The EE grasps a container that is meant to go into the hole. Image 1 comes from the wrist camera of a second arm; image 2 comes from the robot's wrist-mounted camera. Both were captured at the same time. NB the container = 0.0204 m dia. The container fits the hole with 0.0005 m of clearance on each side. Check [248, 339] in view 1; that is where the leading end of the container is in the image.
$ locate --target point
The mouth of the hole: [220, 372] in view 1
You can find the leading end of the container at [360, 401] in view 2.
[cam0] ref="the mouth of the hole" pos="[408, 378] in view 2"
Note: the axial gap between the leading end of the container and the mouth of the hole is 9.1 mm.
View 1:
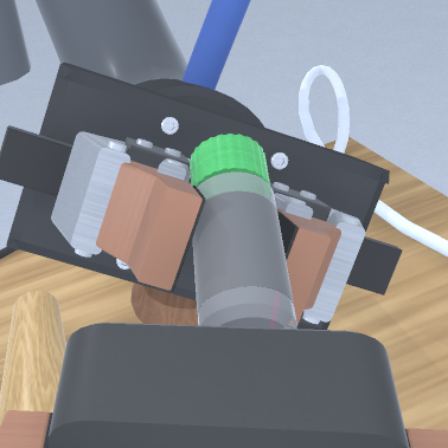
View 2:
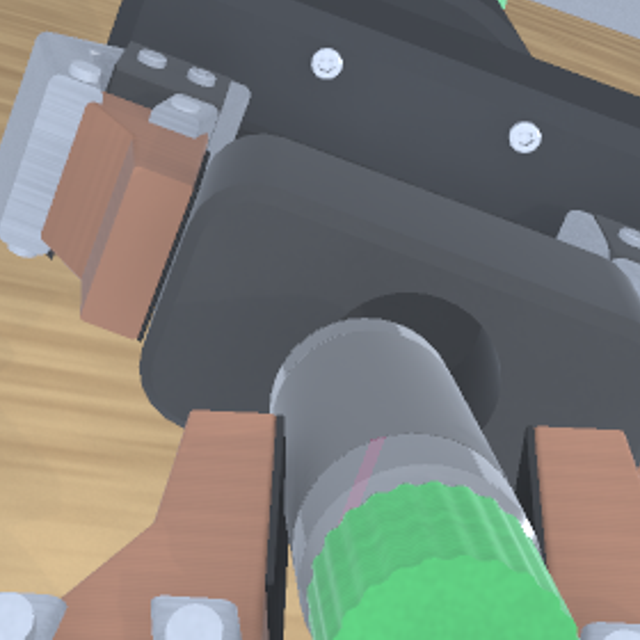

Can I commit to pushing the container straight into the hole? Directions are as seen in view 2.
Not yet. Tilt the container's rear end 7° to the left and 5° away from the viewer, pivoting on its leading end. Shift the container 6 mm to the right and 2 mm away from the viewer. Then push it straight in.
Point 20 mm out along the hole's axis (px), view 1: [219, 297]
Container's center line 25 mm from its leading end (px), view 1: [237, 245]
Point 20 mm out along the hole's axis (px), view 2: [417, 466]
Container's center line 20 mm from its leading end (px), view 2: [387, 481]
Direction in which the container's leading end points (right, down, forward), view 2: [-0.03, -0.11, 0.99]
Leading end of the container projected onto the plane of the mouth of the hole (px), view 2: [359, 365]
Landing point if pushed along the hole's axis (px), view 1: [250, 375]
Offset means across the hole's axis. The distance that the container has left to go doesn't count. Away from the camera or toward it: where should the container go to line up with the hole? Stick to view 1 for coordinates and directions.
Toward it
